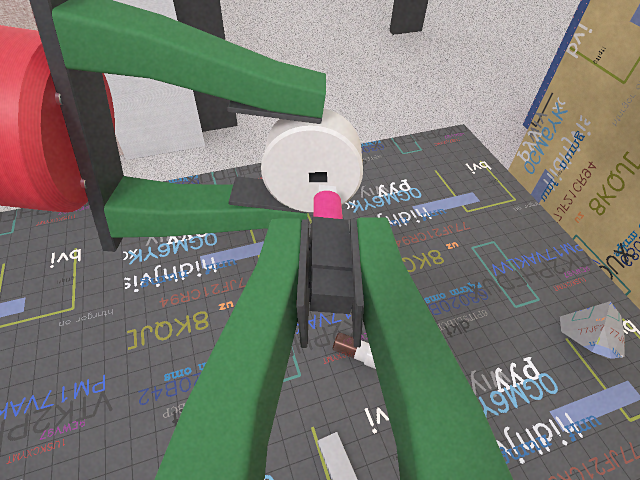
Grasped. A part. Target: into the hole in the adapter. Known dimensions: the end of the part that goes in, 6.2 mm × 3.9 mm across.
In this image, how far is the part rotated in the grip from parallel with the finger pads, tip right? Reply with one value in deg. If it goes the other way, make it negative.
-1
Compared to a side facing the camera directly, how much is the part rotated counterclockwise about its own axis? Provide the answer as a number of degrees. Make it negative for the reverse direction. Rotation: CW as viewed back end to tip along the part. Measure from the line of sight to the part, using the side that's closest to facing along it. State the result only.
-10
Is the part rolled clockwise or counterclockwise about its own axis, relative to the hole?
clockwise
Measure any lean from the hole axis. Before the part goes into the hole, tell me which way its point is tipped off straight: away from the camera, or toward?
Away
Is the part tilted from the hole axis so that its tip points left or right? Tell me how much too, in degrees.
left, 2°
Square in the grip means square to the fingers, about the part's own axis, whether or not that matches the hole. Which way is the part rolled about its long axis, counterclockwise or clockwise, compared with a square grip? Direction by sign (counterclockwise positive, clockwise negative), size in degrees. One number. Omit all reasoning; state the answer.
-9
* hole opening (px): [318, 177]
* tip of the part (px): [326, 189]
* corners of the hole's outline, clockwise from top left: [308, 172], [326, 172], [327, 182], [309, 182]
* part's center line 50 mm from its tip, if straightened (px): [324, 296]
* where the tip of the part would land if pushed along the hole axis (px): [327, 177]
